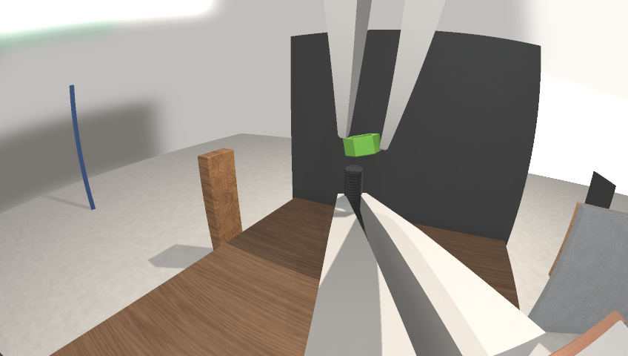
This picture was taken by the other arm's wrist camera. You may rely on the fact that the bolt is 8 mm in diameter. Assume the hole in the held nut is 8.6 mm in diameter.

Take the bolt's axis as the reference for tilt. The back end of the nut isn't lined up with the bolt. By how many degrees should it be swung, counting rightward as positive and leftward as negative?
+11°
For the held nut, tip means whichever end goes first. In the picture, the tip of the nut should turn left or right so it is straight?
left
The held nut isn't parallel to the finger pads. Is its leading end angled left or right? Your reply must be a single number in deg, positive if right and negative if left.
23
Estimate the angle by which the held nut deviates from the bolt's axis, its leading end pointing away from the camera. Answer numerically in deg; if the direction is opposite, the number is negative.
-14
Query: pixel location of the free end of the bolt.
(353, 168)
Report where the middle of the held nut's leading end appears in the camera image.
(363, 153)
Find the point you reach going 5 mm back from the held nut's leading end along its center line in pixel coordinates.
(361, 140)
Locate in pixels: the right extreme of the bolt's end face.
(363, 169)
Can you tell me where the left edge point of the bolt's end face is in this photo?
(344, 168)
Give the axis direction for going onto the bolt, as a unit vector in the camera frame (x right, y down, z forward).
[0.04, 0.88, 0.47]
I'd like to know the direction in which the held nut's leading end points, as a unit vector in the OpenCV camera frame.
[0.19, 0.96, 0.21]
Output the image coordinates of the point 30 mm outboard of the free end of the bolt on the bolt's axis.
(354, 96)
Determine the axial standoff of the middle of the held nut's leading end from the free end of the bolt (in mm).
7.7
